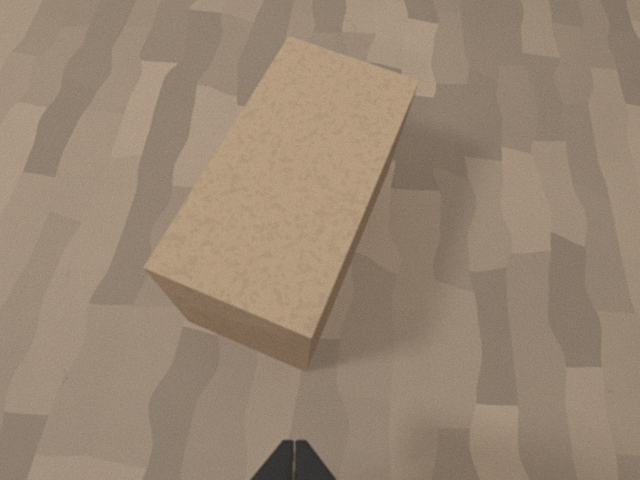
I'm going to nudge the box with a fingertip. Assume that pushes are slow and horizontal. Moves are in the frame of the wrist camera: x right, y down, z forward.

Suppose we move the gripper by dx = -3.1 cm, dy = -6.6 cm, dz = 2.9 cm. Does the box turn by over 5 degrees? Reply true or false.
true

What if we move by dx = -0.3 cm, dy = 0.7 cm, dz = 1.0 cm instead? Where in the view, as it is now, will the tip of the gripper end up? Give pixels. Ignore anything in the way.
(284, 469)

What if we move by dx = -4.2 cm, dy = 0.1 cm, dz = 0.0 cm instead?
(136, 464)
